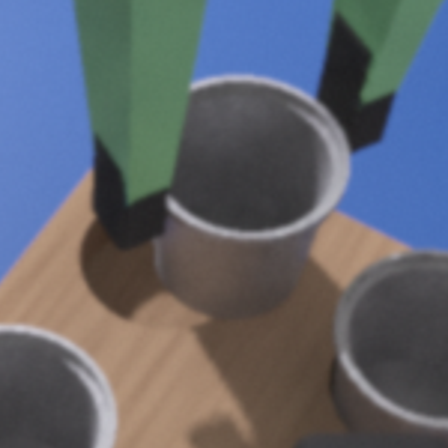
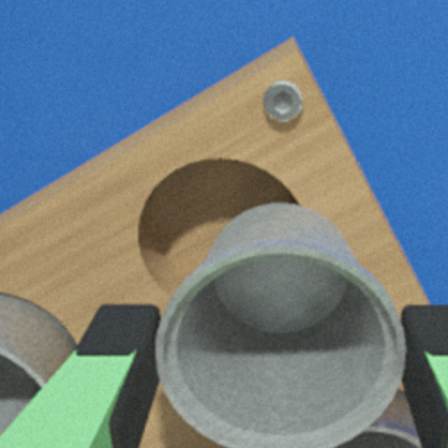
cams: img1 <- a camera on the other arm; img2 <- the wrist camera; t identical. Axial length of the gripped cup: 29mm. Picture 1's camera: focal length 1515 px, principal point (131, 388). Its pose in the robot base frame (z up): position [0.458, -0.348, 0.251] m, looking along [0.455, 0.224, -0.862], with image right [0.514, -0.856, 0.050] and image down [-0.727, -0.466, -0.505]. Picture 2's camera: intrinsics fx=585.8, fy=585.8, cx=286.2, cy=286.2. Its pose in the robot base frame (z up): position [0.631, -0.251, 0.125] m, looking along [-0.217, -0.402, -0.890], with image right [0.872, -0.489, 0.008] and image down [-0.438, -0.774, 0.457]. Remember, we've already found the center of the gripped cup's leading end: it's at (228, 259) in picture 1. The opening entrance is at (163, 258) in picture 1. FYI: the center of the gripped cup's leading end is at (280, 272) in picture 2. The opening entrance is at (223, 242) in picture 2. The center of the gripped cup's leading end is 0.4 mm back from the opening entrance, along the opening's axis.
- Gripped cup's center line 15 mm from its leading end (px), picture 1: (236, 207)
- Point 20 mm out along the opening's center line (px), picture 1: (171, 189)
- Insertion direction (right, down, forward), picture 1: [-0.05, 0.50, 0.86]
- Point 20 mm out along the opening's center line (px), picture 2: (211, 295)
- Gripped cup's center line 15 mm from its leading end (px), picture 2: (280, 312)
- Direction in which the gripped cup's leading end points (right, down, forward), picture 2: [-0.01, -0.44, 0.90]
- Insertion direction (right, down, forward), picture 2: [-0.01, -0.46, 0.89]
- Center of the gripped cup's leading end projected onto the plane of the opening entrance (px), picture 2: (280, 271)
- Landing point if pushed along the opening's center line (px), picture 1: (228, 260)
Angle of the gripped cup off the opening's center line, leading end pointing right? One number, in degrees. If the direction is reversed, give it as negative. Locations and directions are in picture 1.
0
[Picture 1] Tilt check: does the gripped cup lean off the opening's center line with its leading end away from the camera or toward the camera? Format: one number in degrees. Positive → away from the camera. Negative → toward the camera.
-1
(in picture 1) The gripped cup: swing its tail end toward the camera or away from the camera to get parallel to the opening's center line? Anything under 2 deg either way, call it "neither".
neither
